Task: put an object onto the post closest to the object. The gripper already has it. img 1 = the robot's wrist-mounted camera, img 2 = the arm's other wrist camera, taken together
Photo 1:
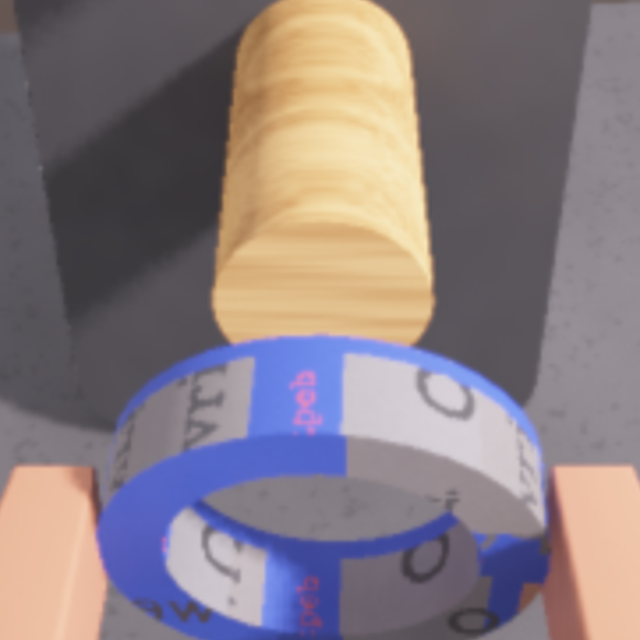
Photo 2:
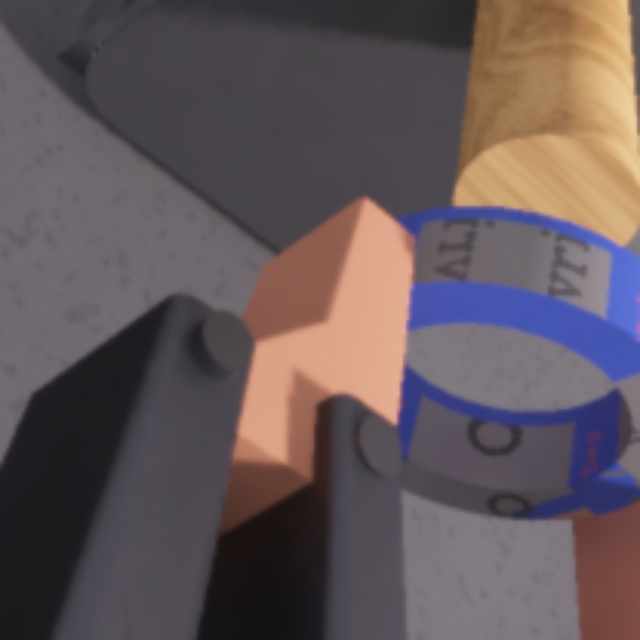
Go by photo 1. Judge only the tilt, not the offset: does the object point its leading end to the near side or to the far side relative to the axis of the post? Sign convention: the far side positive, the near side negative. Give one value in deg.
-5
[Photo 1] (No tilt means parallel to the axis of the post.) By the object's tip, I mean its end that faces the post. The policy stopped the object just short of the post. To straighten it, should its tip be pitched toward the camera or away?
Its tip should be pitched away from the camera.
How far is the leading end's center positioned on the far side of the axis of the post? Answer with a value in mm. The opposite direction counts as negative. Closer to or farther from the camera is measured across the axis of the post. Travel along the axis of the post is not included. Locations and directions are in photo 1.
+6
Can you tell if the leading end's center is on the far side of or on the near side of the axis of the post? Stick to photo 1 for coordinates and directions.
far side
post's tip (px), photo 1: (323,303)
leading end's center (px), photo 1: (326,464)
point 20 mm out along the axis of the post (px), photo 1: (323,460)
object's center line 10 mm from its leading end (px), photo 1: (322,561)
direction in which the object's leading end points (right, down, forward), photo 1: [0.04, -0.64, 0.76]
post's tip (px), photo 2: (548,206)
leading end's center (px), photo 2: (507,333)
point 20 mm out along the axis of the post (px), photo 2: (544,341)
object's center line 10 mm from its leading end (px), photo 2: (493,412)
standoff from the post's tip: 16 mm
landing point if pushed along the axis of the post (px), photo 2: (513,228)
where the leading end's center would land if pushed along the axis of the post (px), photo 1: (326,341)
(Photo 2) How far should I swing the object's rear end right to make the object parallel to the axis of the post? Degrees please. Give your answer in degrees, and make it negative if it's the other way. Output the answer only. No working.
+6
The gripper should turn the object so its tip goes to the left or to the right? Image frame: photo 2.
So the tip goes to the left.
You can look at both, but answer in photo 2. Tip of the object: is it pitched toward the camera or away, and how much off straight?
Toward, 2°
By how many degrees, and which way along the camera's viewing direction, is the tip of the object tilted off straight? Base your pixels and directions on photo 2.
2° toward the camera
